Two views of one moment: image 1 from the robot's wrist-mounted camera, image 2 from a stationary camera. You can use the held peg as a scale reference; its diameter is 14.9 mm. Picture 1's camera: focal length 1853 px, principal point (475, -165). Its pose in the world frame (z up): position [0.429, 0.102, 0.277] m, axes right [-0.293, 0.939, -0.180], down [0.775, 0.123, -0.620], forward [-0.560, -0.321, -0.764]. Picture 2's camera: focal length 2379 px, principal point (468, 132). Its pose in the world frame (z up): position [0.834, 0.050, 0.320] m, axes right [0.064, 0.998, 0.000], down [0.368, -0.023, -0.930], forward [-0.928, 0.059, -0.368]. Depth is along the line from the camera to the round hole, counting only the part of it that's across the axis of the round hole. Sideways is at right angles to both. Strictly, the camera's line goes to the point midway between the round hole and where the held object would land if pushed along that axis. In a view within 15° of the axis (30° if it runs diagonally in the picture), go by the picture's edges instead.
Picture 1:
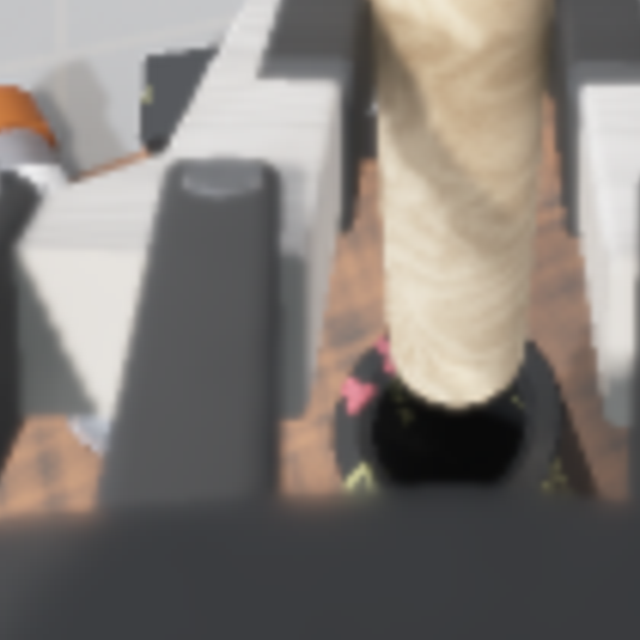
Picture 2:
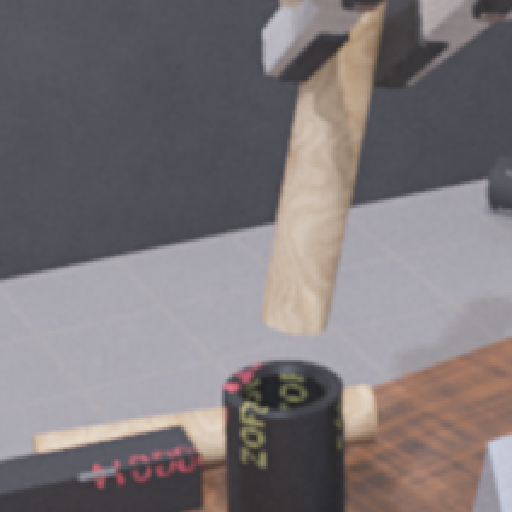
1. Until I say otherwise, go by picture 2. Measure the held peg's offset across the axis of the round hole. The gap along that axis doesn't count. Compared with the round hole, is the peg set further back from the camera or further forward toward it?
Further back
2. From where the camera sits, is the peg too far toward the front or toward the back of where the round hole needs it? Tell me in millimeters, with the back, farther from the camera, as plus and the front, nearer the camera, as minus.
+4.4 mm
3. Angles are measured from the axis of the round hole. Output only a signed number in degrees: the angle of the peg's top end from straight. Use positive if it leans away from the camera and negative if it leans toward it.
2
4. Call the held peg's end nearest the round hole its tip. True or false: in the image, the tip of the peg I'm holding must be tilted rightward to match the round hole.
True
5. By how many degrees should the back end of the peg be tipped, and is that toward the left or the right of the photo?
11°, toward the left.
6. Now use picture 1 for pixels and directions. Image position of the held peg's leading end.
(457, 338)
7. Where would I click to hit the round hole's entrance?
(446, 419)
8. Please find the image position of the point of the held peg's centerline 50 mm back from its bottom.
(461, 107)
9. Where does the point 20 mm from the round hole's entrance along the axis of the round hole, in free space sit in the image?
(409, 347)
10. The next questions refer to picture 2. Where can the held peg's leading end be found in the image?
(294, 320)
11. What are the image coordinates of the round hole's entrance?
(283, 386)
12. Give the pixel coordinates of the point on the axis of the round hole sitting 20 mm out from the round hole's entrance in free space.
(280, 304)
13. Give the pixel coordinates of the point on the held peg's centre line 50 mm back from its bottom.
(332, 108)
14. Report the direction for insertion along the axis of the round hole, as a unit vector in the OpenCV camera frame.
[0.00, 0.93, 0.37]
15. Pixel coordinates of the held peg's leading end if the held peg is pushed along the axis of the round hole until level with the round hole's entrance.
(295, 376)
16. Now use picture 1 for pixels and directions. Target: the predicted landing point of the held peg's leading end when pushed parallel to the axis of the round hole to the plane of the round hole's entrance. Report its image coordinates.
(480, 387)
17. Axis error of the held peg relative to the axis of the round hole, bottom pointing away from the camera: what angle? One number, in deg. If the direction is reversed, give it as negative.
5
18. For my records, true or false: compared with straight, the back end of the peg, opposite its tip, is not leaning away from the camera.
True
